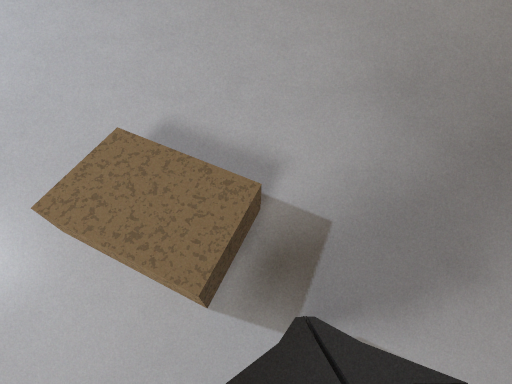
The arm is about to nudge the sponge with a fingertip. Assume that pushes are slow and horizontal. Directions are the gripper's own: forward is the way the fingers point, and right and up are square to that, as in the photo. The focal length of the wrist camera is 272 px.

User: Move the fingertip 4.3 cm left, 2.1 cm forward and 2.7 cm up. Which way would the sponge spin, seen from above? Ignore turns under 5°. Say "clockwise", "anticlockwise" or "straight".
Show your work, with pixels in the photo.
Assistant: The push goes from (304, 330) to (209, 252).
In the photo, it goes mostly left.
The center of mass is at (157, 208).
The push's line passes through the center of mass.
Pushing left, through the center of mass, slides it with almost no turn.
Answer: straight

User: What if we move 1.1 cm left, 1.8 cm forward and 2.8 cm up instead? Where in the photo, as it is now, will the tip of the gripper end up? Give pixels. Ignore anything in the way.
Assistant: (276, 252)

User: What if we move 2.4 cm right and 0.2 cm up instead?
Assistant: (362, 326)

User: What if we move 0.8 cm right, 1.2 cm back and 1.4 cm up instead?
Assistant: (333, 314)

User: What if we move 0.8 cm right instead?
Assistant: (324, 330)
